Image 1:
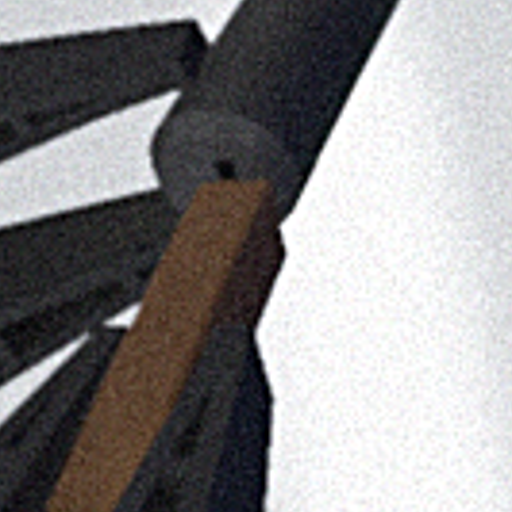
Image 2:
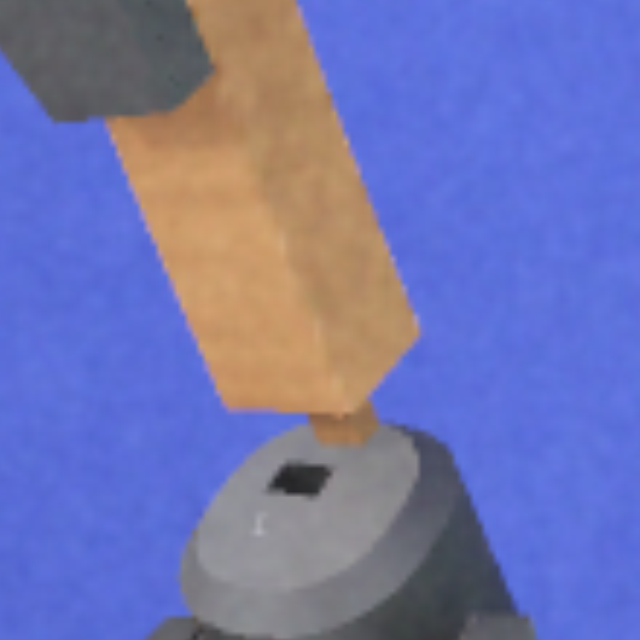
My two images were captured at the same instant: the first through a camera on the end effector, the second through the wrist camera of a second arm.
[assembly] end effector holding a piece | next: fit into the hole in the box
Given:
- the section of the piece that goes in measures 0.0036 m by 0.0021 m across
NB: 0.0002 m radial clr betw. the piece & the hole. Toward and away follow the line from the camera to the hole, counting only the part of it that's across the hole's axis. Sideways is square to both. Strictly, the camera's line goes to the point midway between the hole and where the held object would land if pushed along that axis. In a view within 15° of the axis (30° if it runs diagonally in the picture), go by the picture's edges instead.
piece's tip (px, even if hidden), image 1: (256, 195)
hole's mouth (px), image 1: (227, 174)
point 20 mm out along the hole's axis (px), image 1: (162, 297)
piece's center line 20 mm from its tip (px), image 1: (205, 308)
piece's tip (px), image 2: (350, 435)
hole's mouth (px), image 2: (300, 479)
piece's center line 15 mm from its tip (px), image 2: (265, 230)
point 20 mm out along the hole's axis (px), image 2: (184, 221)
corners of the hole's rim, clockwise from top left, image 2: (285, 461), (335, 468), (315, 497), (265, 490)
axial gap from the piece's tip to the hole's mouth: 1 mm
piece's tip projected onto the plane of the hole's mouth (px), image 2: (354, 445)
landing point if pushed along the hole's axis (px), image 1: (259, 190)

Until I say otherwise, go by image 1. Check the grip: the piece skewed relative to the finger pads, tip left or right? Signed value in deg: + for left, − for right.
1

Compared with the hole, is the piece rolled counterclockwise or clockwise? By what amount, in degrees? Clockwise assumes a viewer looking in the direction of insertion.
Hard to tell from this view: somewhere between 29 degrees clockwise and 10 degrees counterclockwise. I'd look again from closer, or from another side.

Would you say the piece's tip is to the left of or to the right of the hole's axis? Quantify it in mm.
4 mm right

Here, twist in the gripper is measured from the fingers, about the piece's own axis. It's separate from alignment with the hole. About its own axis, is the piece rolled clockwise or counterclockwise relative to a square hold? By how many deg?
Can't tell exactly from this view: probably between 21 degrees clockwise and 19 degrees counterclockwise. A closer look or another angle would help.

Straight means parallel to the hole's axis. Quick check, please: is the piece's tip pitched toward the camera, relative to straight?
No
